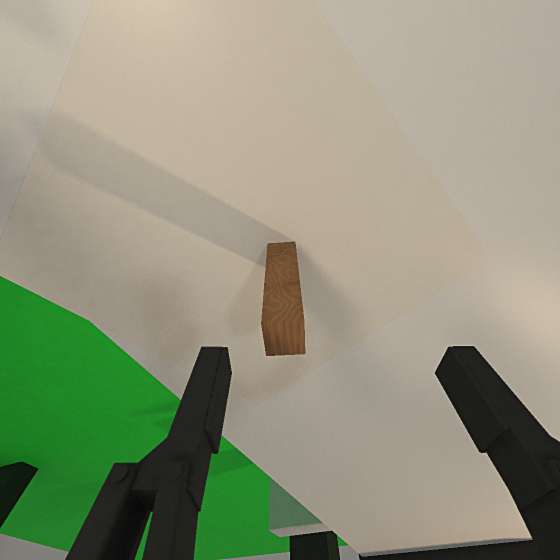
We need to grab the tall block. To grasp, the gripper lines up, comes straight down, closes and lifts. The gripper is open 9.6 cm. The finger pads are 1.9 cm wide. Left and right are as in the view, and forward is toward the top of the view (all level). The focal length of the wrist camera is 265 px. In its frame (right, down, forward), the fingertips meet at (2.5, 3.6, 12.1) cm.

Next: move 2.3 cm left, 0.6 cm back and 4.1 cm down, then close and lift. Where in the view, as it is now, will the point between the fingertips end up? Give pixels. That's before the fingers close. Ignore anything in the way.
(283, 309)

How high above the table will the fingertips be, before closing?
9.4 cm

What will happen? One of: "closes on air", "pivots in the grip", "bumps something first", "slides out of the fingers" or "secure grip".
secure grip
